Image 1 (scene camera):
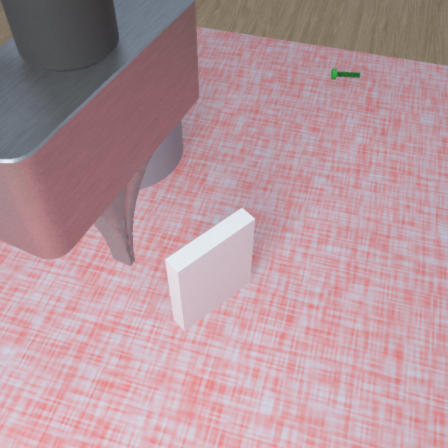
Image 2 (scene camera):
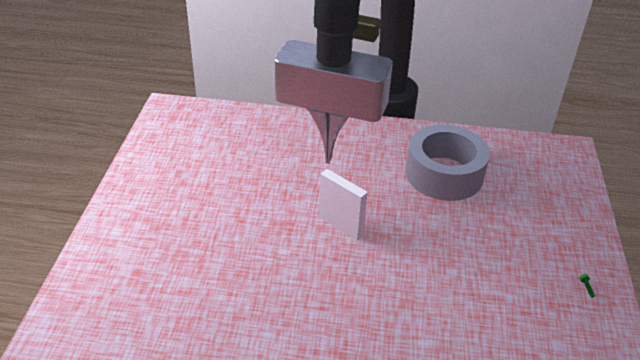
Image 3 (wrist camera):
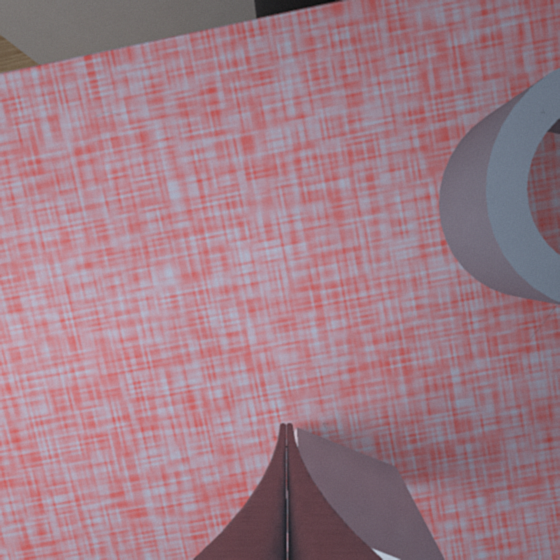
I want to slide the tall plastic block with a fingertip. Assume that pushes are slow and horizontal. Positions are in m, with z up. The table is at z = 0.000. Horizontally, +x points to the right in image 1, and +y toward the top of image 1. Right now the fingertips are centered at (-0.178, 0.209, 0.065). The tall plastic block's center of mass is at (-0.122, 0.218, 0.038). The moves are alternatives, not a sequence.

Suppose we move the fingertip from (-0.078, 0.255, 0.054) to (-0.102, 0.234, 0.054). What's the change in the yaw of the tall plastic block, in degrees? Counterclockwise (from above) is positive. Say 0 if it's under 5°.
0

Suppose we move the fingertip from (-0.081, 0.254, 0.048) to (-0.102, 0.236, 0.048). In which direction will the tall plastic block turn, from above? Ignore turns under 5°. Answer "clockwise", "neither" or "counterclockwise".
neither

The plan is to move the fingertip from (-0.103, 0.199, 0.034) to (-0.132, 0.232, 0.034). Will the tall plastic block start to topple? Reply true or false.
true

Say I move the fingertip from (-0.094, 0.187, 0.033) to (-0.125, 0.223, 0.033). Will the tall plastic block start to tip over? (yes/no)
yes

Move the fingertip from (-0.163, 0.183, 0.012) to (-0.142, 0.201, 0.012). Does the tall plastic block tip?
No

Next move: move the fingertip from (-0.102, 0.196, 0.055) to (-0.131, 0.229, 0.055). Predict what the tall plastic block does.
It starts to tip over.

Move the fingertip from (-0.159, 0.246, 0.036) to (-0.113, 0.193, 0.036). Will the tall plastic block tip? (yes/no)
yes

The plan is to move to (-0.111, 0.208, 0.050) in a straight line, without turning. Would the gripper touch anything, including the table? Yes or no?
Yes
